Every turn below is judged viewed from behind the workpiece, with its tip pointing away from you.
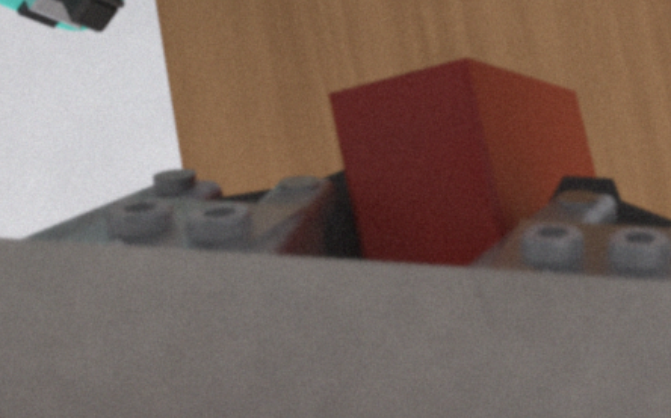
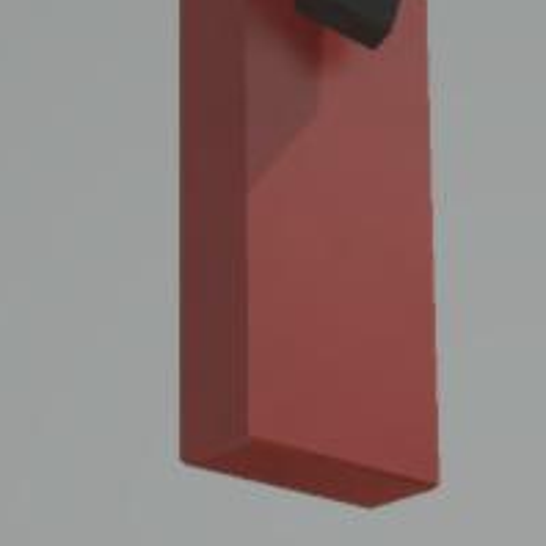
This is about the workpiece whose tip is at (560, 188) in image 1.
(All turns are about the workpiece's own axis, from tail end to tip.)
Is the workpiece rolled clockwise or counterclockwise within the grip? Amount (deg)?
17 degrees counterclockwise
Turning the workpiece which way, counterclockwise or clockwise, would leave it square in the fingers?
clockwise
